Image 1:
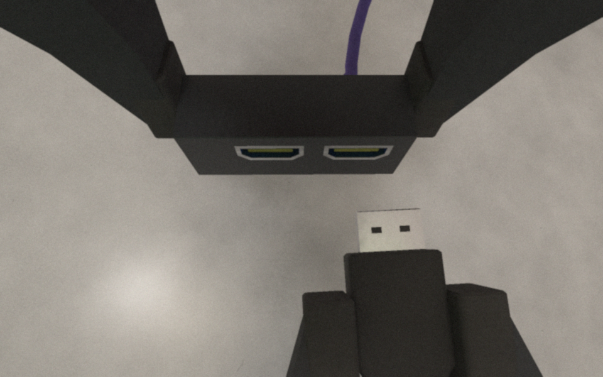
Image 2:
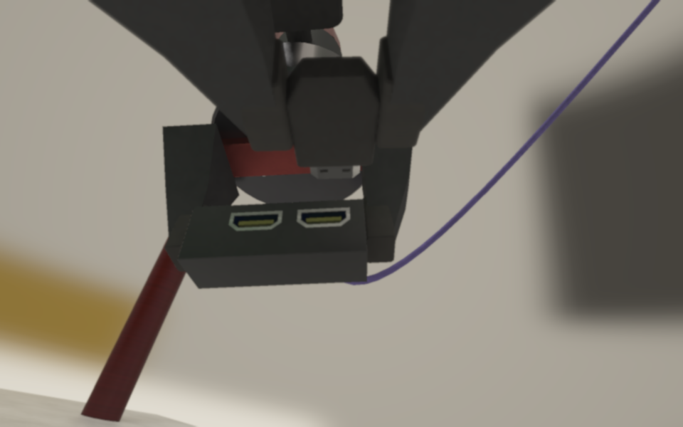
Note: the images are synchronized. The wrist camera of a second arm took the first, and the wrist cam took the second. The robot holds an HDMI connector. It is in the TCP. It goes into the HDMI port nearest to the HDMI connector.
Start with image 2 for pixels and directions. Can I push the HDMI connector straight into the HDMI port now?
Not yet. Swing the HDMI connector's rear end 12° away from the viewer, pivoting on its tip. Move the HDMI connector 5.1 mm to the left and 2.8 mm toward the viewer. Then guide it straight in.
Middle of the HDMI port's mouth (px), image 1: (356, 152)
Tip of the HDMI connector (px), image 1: (385, 210)
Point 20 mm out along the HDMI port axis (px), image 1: (363, 229)
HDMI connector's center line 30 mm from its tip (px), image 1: (400, 353)
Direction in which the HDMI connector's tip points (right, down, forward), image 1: [-0.05, -0.98, 0.17]
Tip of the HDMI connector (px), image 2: (335, 172)
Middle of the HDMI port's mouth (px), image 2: (323, 217)
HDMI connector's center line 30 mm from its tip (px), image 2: (332, 94)
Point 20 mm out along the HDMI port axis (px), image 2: (317, 172)
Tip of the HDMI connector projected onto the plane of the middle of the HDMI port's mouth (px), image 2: (338, 209)
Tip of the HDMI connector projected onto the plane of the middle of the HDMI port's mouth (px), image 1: (378, 146)
